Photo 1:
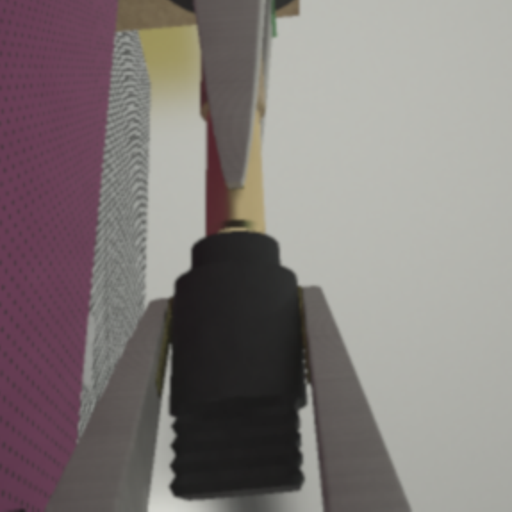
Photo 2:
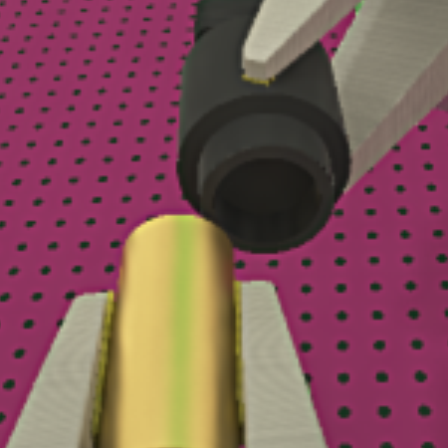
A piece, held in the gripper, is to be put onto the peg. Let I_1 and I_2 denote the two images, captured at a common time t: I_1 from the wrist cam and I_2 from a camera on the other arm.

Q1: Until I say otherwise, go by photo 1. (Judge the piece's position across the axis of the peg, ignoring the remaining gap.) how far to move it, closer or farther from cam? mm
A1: farther, 16 mm

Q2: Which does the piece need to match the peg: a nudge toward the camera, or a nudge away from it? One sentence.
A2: It needs a nudge away from the camera.
